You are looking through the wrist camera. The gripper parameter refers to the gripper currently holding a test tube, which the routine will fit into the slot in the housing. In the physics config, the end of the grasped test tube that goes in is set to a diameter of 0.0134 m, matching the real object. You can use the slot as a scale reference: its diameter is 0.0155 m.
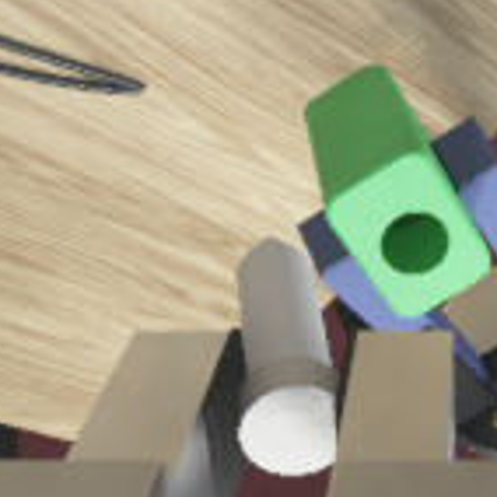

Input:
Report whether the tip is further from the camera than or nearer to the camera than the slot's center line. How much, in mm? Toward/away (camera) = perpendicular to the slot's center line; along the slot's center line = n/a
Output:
Nearer, 18.9 mm

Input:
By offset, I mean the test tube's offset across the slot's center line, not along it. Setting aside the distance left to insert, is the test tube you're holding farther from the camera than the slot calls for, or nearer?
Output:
Nearer
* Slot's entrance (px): (415, 243)
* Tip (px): (270, 244)
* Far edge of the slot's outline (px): (421, 274)
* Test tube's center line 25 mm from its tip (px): (280, 314)
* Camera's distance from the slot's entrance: 22.9 cm
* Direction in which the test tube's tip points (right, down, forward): [-0.22, -0.57, 0.79]
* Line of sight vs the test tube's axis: 28°
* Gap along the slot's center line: 24.2 mm
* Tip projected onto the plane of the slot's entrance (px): (265, 194)
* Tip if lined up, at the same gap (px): (434, 295)
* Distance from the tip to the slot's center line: 34.0 mm
